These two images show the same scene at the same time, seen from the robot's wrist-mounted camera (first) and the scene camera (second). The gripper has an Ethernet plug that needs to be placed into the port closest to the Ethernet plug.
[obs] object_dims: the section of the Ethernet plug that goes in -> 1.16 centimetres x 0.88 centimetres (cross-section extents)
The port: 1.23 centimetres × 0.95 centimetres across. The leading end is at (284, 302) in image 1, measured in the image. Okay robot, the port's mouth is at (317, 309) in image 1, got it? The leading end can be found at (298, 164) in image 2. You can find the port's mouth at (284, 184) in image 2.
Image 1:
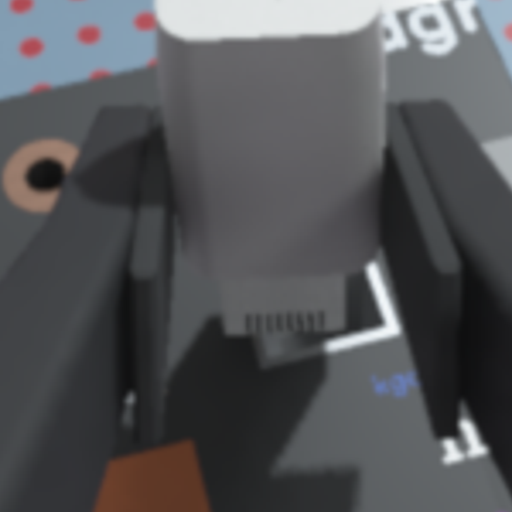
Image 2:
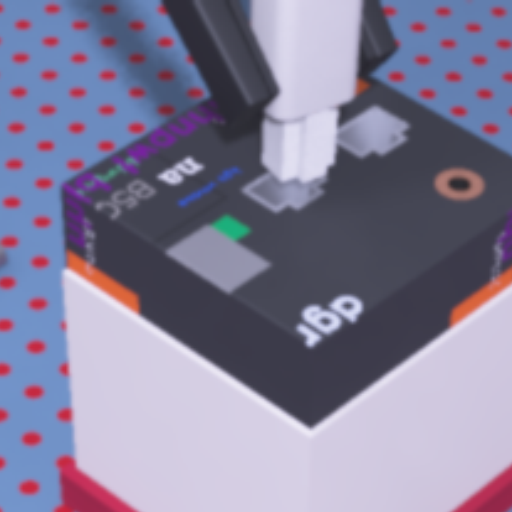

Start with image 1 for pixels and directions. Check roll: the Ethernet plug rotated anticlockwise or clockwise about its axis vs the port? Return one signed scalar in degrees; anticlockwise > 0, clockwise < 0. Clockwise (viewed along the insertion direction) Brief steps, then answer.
Across its leading end, its midline runs from (225, 304) to (343, 300)
Matched to the port, that would run from (226, 317) to (340, 287)
So it's rolled about 14° clockwise
So: -14
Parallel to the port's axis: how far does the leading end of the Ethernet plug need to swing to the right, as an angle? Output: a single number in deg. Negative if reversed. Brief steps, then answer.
Leading end at (284, 302)
30 mm back along its center line: (274, 123)
If it were straight, that would be at (282, 122)
The difference has a component of 8.4 px to the left
At about 11.78 px/mm, that's 8.4 / 11.78 = 0.7 mm
Its top leans asin(0.7 / 30) = 1° that way, so its leading end points to the right
So: -1
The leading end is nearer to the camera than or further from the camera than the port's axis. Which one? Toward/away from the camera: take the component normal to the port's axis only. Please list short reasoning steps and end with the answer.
Image 1: leading end at (284, 302), port at (317, 309)
Image 2: leading end at (298, 164), port at (284, 184)
Let g be the gap along the axis, d the offset away from image 1's camera, and s the offset to the right in image 1
s ≈ -3.4 mm
In image 1 it looks 0.6 mm out along the axis: 0.49 g + 0.87 d + 0.02 s = 0.6
In image 2 it looks 3.8 mm out along the axis: 0.8 g - 0.52 d - 0.31 s = 3.8
Solving: g = 2.9 mm, d = -0.9 mm
So: Nearer
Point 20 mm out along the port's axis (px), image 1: (320, 198)
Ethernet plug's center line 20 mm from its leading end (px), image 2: (303, 71)
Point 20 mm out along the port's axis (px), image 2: (287, 93)
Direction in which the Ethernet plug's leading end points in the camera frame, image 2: [-0.07, 0.65, 0.76]
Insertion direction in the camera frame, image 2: [-0.05, 0.64, 0.77]
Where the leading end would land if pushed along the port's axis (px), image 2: (297, 176)
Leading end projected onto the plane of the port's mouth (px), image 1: (284, 317)
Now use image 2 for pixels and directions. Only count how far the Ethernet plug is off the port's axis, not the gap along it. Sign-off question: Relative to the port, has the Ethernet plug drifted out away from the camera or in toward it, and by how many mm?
Out away from the camera, 2.5 mm
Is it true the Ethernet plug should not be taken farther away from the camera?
Yes
